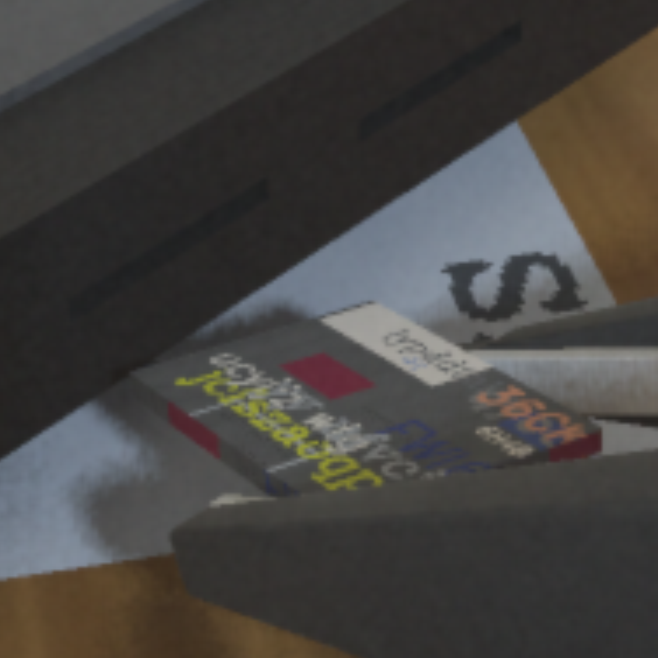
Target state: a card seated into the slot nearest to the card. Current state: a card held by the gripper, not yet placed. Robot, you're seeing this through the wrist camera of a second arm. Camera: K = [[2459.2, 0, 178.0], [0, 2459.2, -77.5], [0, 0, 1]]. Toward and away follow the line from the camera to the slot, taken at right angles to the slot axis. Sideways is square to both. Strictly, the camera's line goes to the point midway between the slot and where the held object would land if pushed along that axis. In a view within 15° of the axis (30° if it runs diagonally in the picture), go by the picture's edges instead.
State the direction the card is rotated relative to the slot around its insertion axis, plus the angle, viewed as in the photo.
clockwise, 7.0°

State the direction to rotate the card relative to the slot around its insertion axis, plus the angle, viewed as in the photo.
counterclockwise, 7.0°

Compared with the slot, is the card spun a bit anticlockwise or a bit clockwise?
clockwise

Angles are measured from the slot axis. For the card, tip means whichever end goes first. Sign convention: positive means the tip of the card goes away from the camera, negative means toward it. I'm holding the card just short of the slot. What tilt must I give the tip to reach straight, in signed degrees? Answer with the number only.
-20.1

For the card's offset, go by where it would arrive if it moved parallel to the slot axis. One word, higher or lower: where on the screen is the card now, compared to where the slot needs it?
lower

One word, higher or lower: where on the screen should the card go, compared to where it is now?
higher

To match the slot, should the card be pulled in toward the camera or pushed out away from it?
Pulled in

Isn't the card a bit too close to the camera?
No
